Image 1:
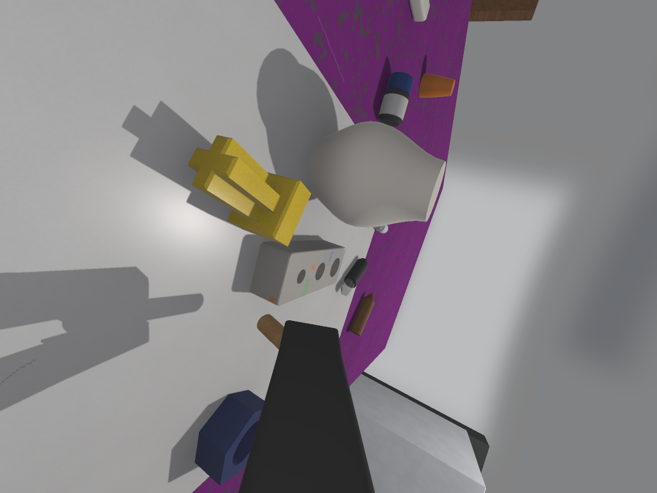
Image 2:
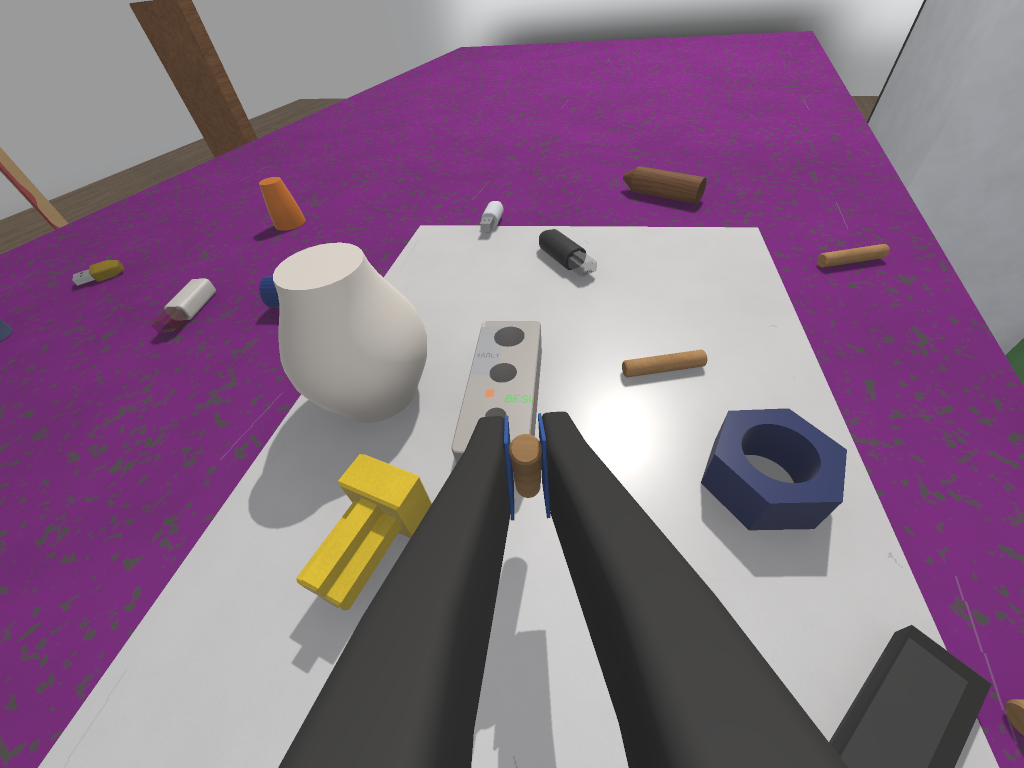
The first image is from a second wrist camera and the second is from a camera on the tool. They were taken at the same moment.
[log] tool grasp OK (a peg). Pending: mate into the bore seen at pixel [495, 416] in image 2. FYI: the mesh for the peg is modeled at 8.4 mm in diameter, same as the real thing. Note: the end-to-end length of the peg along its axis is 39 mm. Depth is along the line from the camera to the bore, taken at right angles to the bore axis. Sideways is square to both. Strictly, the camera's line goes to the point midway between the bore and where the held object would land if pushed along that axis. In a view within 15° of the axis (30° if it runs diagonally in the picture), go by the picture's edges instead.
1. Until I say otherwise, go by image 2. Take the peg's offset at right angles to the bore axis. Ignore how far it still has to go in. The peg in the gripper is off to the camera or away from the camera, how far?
To the camera, 35.8 mm.
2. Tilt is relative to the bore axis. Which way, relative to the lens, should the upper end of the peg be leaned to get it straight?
Away from the lens
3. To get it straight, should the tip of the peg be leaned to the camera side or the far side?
Lean it 16° to the camera side.
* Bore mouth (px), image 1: [301, 276]
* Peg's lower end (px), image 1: [263, 321]
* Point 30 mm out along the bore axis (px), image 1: [348, 296]
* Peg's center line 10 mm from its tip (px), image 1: [276, 333]
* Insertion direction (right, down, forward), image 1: [-0.87, -0.31, 0.38]
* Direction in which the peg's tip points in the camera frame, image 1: [-0.71, -0.36, 0.61]
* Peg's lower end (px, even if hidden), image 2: [528, 485]
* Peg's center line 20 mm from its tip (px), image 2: [527, 469]
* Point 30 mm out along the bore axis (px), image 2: [486, 362]
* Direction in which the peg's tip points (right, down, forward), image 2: [0.05, 0.46, 0.89]
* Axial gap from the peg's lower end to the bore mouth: 3.9 mm
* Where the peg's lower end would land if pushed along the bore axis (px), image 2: [528, 491]
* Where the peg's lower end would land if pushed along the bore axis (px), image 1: [257, 317]
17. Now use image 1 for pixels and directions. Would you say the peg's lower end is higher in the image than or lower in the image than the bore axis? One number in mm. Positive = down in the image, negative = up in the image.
+28.3
